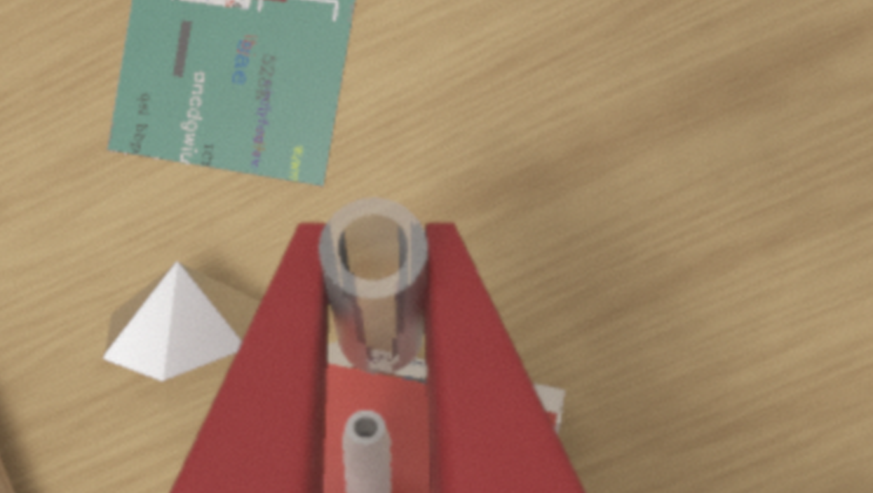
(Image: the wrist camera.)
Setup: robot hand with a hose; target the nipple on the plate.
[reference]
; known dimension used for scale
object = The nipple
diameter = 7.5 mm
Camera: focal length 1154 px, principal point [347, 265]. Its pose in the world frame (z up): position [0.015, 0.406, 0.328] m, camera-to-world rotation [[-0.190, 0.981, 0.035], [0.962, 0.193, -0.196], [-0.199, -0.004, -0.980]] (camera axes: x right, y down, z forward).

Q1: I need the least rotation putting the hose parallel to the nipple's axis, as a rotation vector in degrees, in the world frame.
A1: [3, -17, 2]

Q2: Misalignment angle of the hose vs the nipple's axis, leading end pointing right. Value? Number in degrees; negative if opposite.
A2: 1

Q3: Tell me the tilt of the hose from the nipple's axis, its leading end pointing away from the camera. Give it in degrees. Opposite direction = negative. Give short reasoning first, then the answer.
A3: If it were straight, the hose would be seen about 34° from end-on
It's seen about 17° from end-on
Its tail end leans 34 - 17 = 17° toward the camera, so its leading end points away from the camera
=> 17

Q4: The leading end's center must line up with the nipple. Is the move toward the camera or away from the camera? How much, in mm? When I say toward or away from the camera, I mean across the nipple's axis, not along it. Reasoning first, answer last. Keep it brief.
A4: Leading end at [380, 333], nipple at [365, 427]
Gap along the axis ≈ 22.0 mm
Pushed straight on, it lands at [382, 414]
Its miss has a component of 12.0 px away from the camera
Scale that way ≈ 5.76 px/mm
Offset = 12.0 / 5.76 = 2.1 mm
=> Toward, 2.1 mm

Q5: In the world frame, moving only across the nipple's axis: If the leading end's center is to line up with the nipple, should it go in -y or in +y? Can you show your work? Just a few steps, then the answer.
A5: Move right ≈ -2.6 mm, along [-0.23, 0.96, -0.18]
Move away from the camera ≈ -2.1 mm, along [-0.75, -0.29, -0.59]
y: -2.6 × 0.96 + -2.1 × -0.29 = -1.9 mm
=> -y

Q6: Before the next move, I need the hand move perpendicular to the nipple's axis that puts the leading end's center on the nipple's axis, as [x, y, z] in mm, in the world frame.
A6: [2.2, -1.9, 1.7]

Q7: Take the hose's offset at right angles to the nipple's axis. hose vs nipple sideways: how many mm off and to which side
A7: 2.6 mm, right

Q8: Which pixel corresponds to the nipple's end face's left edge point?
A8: [346, 428]

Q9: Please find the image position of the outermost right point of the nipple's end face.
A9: [384, 426]

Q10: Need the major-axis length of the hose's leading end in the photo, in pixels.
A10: 86 px

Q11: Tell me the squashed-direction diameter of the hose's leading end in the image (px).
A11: 82 px

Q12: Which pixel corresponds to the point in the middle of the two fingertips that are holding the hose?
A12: [376, 255]

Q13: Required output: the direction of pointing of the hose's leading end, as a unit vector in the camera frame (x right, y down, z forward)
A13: [0.05, 0.34, 0.94]

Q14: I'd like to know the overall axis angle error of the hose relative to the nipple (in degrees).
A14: 18°
